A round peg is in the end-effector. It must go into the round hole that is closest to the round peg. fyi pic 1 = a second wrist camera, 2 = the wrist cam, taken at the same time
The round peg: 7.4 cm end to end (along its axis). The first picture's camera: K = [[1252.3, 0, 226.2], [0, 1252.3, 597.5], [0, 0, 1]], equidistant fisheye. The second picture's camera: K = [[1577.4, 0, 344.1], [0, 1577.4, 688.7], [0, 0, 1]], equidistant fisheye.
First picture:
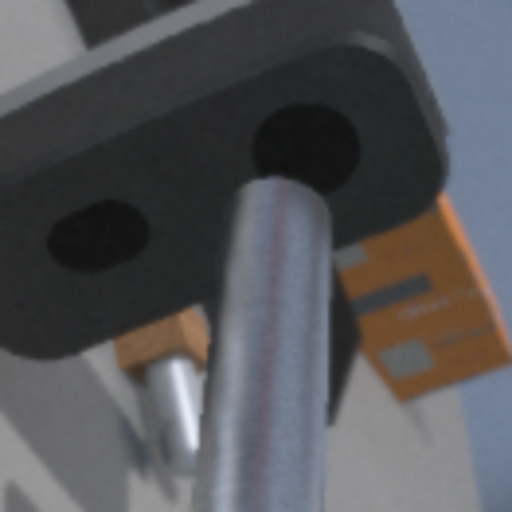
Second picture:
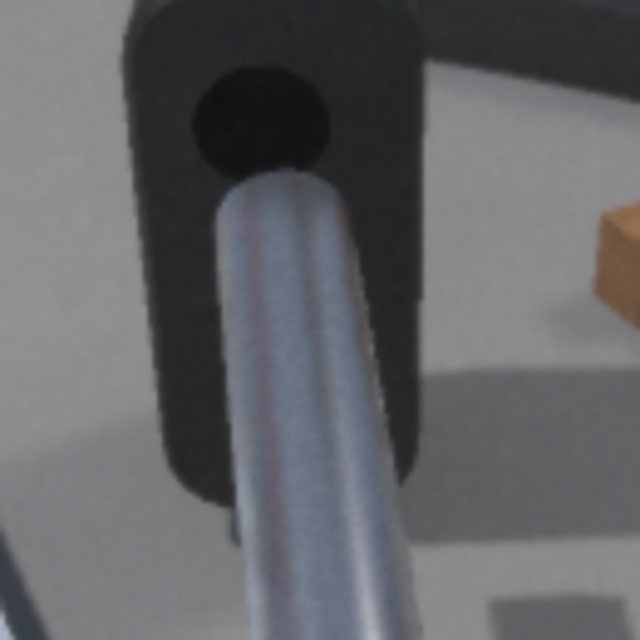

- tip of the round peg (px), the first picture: (276, 221)
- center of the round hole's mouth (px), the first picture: (306, 151)
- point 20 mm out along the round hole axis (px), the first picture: (315, 230)
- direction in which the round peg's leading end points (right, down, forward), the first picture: [0.07, -0.83, 0.56]
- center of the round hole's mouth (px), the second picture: (261, 126)
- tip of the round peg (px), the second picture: (282, 225)
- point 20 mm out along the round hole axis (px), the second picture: (253, 226)
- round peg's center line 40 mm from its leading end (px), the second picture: (322, 532)
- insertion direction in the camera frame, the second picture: [0.00, -0.74, 0.68]
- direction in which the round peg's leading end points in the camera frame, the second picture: [-0.11, -0.81, 0.57]
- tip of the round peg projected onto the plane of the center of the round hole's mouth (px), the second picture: (285, 173)
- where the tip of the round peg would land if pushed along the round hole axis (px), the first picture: (273, 180)
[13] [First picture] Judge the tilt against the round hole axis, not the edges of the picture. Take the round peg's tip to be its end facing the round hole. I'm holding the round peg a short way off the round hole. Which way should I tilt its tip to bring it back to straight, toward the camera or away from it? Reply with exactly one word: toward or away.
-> away
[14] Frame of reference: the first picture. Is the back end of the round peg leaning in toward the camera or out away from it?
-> away
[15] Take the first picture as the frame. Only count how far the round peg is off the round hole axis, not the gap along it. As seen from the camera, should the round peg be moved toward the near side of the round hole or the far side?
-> near
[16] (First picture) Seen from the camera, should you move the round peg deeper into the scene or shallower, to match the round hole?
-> Shallower
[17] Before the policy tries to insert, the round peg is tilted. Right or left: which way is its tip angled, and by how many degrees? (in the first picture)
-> Right, 5 degrees
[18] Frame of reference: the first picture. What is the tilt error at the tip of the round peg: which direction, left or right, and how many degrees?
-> Right, 5°
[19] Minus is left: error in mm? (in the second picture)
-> 2.7 mm
